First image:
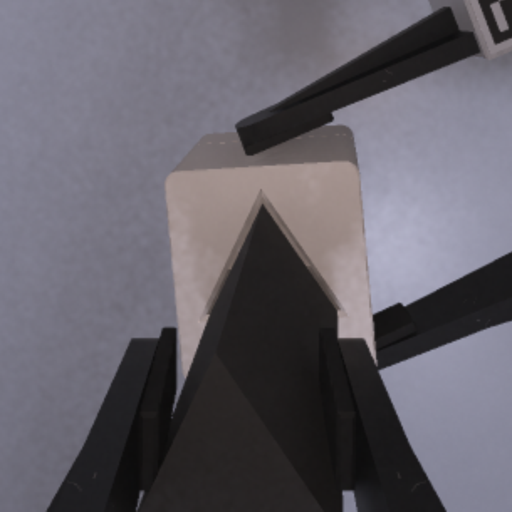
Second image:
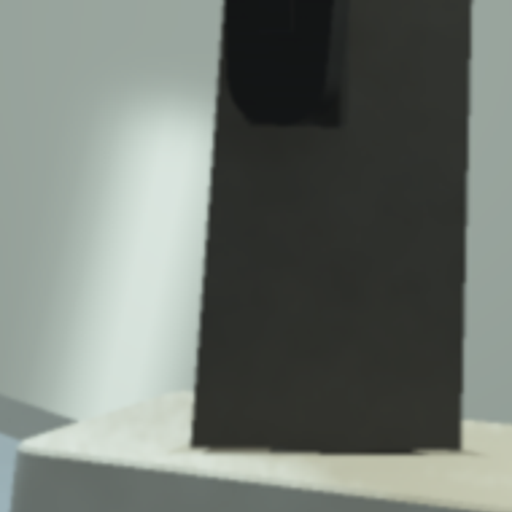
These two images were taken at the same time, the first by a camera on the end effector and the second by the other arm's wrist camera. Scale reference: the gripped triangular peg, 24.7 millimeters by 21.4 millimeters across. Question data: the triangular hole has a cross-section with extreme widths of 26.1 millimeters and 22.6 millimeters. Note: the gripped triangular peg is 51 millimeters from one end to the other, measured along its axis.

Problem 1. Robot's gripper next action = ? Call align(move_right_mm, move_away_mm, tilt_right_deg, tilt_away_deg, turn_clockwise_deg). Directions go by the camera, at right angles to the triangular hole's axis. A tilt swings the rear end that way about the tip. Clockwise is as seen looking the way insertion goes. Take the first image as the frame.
align(-0.1, -0.1, 0, 0, 0)
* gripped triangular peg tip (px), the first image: [269, 276]
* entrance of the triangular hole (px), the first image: [269, 276]
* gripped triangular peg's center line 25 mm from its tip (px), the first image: [253, 350]
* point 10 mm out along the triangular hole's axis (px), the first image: [263, 301]
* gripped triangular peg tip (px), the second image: [308, 433]
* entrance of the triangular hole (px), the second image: [309, 435]
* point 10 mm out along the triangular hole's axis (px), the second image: [315, 325]
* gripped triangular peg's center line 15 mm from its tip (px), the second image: [317, 269]
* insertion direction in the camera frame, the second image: [-0.06, 0.98, -0.20]
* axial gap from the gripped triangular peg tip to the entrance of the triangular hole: 0 mm
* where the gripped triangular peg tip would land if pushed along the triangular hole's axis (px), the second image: [308, 435]
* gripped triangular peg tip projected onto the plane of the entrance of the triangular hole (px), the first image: [269, 276]
